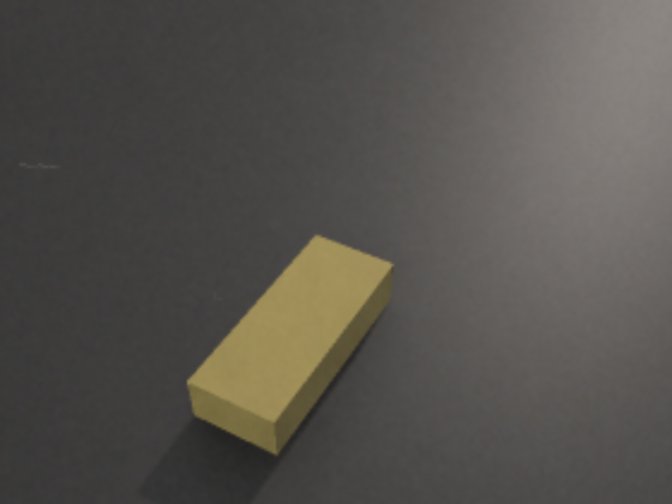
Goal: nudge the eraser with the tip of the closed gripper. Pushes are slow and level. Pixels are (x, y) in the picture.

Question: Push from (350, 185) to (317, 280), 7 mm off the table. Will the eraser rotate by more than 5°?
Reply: No
